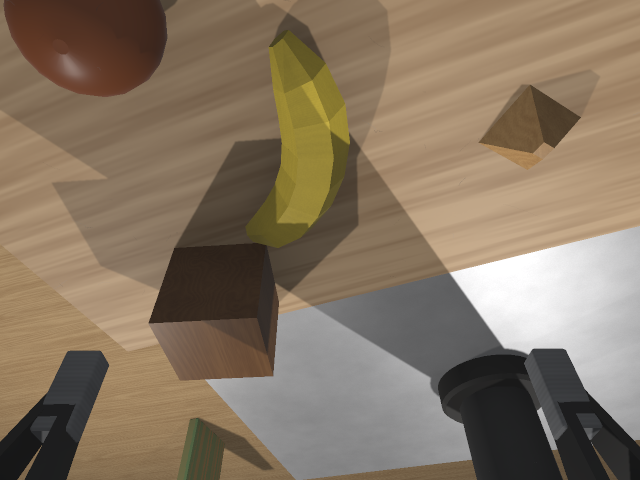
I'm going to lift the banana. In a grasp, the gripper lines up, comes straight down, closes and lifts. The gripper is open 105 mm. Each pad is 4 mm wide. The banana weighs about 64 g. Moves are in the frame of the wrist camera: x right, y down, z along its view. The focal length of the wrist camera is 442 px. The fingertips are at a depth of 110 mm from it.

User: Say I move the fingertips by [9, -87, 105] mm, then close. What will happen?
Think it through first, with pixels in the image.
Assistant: Open fingertips: [229, 122] and [445, 121]
Their height above the table: 7 mm
Way in: clear.
The fingers overlap it by 21 mm from their tips.
Width at the pads: 31 mm
Once gripped, the pads press on it about 5° from head-on.
Weight: about 64 g
Center of mass: [301, 167], 23 mm horizontally from the middle of where it's gripped
The pads can hold that.
Answer: It's held firmly, and lifts cleanly.
